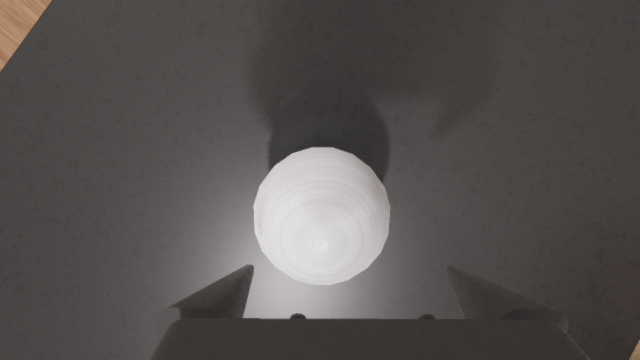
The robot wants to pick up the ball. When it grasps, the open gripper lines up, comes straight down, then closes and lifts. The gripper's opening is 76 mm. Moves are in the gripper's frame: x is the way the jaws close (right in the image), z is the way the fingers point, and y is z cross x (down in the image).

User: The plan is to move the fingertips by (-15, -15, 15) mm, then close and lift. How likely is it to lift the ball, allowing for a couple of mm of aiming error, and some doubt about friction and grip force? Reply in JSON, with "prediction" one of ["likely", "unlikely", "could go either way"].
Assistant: {"prediction": "could go either way"}

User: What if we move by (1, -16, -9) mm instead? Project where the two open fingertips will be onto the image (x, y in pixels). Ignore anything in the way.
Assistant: (249, 242) and (459, 242)
